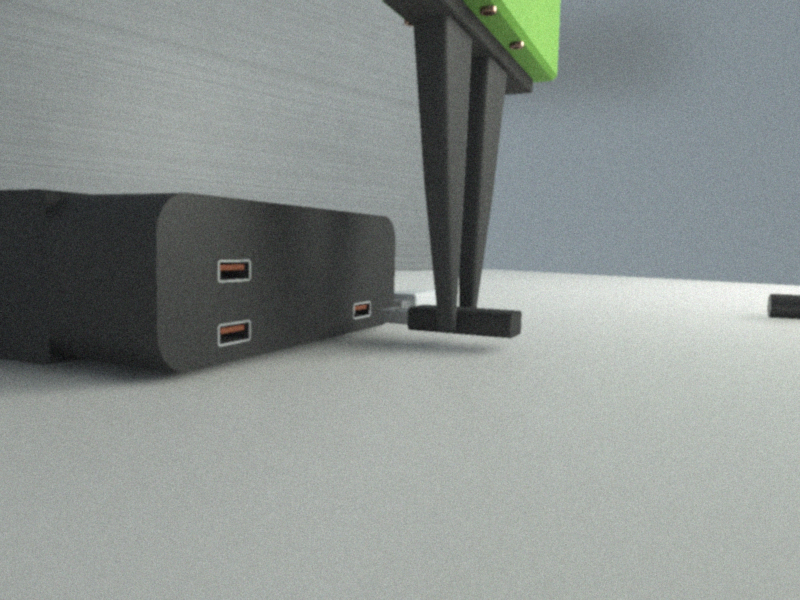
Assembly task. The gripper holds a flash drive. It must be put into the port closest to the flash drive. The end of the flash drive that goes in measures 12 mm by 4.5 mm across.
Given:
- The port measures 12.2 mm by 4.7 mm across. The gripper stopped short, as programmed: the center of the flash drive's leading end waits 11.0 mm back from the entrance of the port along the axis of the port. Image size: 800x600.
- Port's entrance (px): (362, 310)
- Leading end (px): (384, 314)
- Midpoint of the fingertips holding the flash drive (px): (457, 329)
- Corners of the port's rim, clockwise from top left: (354, 304), (369, 302), (369, 314), (354, 317)
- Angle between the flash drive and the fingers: 90°
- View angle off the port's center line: 62°
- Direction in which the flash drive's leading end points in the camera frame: [-0.91, -0.06, 0.41]
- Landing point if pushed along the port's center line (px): (357, 312)
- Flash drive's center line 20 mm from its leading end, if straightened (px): (436, 318)
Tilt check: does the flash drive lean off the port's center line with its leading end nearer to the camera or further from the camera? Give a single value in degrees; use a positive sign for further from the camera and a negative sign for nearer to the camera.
0
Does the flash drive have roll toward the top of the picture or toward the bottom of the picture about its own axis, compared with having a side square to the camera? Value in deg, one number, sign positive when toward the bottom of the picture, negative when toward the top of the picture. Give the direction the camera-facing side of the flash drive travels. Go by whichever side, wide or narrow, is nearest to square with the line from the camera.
7
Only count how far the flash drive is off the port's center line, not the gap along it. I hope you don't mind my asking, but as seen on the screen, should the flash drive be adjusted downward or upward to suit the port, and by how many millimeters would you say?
Upward, 1 mm
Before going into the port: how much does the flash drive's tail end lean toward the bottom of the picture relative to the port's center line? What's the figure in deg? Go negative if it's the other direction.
0
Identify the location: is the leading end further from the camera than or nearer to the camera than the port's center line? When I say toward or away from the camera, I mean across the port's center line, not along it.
Nearer
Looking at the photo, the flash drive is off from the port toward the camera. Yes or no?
Yes
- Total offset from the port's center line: 3 mm
